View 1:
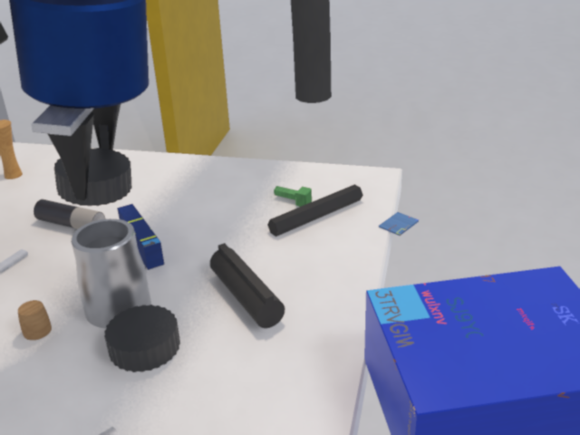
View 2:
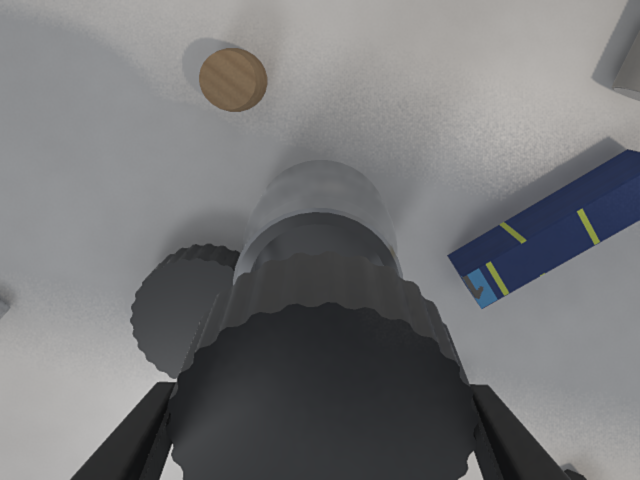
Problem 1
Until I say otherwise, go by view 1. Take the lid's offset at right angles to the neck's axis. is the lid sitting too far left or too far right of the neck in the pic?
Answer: too far right

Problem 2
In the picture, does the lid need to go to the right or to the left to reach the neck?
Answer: It needs to go to the left.

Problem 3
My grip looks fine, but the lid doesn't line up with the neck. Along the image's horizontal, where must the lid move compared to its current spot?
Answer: To the left of it.

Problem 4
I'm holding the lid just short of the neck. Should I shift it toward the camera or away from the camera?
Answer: I should shift it toward the camera.

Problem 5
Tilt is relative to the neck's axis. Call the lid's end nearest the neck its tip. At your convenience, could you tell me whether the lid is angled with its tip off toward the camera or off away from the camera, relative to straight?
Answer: Away

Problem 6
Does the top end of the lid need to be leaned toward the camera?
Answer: No

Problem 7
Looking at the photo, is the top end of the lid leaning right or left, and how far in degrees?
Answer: Right, 6°
